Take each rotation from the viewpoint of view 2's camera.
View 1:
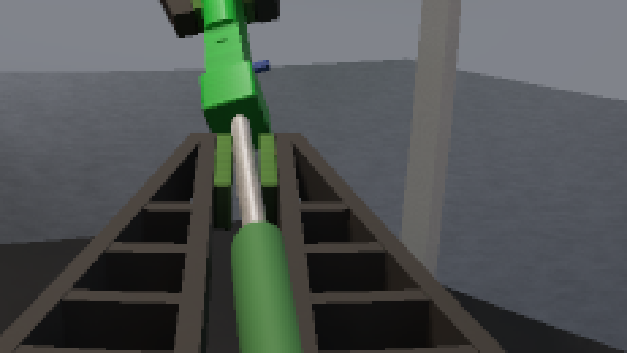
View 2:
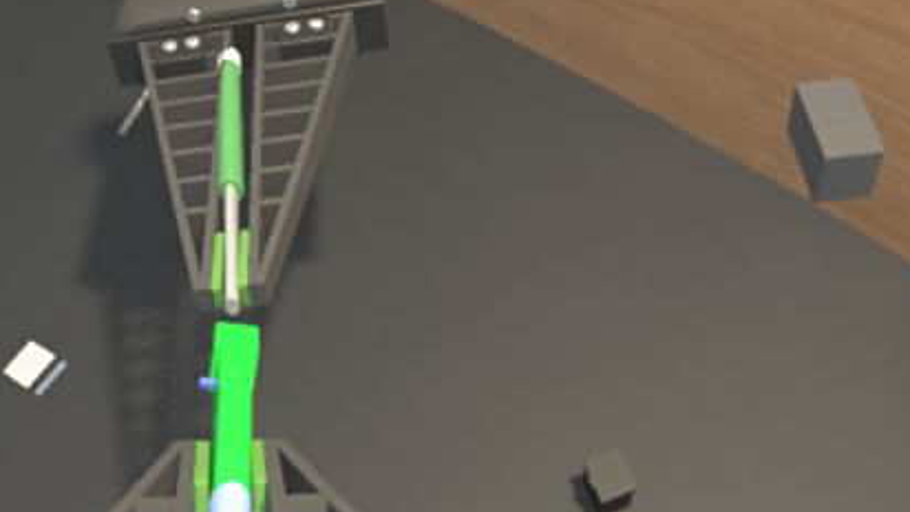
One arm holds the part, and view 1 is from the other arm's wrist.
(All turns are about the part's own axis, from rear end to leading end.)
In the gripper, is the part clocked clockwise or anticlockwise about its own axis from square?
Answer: Clockwise
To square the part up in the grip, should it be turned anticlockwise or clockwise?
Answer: Anticlockwise
